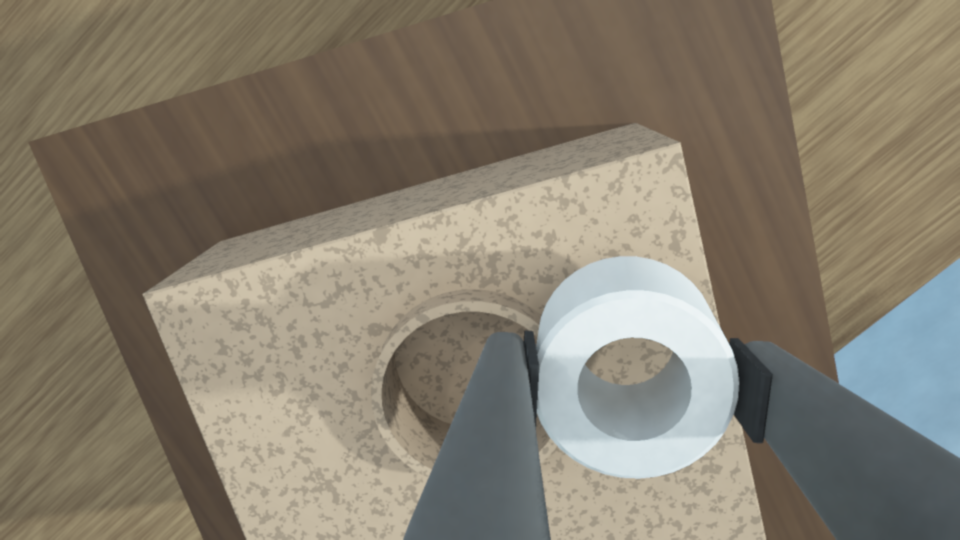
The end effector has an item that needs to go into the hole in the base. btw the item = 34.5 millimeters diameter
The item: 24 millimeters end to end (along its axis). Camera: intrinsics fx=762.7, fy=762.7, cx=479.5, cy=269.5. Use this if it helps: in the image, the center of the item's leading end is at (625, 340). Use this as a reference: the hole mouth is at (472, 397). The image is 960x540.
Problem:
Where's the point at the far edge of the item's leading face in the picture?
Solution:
(637, 419)

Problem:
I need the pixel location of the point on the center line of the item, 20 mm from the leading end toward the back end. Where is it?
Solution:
(632, 381)

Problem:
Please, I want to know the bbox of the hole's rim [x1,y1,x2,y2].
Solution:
[381, 312, 562, 477]

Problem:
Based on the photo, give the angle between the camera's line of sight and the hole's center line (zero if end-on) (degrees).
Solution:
25.0 deg

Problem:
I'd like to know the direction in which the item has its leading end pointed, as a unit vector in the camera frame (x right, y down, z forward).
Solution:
[0.12, -0.26, 0.96]

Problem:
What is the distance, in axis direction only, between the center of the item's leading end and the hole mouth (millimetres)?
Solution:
2 mm

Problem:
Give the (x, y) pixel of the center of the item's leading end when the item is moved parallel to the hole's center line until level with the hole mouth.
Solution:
(623, 337)

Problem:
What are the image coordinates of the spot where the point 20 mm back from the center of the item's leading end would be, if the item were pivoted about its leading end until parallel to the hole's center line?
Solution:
(645, 382)

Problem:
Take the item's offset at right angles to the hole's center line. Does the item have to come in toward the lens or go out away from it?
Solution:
out

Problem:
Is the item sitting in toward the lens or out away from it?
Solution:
in

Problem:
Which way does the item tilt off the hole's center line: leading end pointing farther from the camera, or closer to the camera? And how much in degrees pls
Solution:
Farther, 1.3 deg

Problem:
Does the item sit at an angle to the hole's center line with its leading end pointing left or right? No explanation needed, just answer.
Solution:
Right
